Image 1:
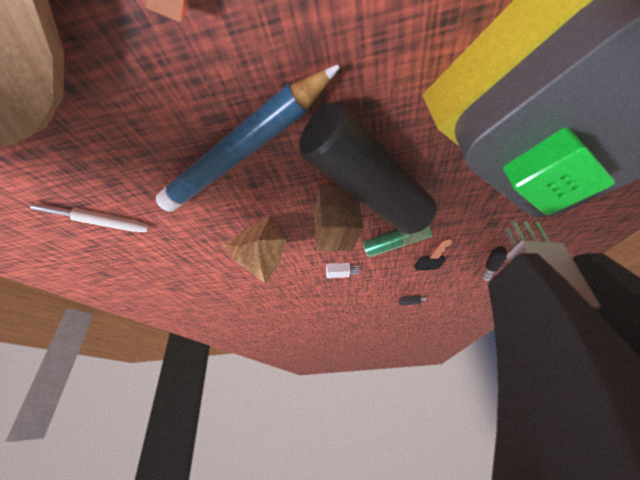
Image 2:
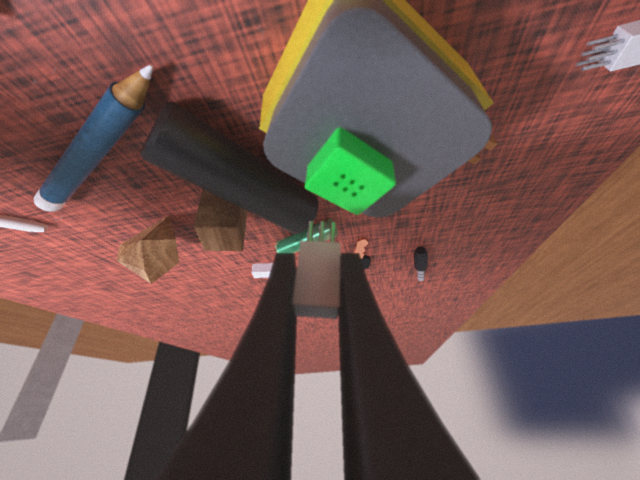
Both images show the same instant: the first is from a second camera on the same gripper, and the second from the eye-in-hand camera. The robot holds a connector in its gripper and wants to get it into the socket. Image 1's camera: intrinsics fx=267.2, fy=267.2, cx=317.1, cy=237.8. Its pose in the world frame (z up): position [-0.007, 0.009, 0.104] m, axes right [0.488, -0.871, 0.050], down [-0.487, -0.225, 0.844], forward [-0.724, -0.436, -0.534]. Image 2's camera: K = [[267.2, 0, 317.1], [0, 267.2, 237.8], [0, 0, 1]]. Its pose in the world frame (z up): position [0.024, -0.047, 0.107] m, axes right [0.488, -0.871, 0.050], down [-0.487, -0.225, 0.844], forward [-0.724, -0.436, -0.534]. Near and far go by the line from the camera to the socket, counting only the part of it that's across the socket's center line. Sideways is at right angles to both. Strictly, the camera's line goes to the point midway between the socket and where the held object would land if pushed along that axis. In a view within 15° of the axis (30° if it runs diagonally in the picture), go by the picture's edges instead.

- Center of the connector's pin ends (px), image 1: (521, 226)
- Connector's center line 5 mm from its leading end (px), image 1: (527, 238)
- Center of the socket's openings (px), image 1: (563, 186)
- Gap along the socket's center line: 6.3 mm
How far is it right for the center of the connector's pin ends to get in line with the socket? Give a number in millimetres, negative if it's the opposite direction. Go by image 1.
+13.8
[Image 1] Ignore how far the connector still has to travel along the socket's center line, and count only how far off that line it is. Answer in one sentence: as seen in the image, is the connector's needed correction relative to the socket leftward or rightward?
Its needed correction is rightward.
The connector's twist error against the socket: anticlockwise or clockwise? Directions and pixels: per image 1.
The twist error is anticlockwise.
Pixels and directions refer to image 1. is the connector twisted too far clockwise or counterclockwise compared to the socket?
counterclockwise
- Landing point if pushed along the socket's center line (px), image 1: (514, 211)
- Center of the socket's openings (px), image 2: (349, 186)
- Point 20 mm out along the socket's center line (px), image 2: (349, 240)
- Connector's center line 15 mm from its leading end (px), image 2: (319, 266)
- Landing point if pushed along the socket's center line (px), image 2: (323, 211)
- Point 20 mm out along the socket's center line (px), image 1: (601, 240)
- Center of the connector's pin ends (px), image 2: (322, 226)
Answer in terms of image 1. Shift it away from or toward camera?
Toward
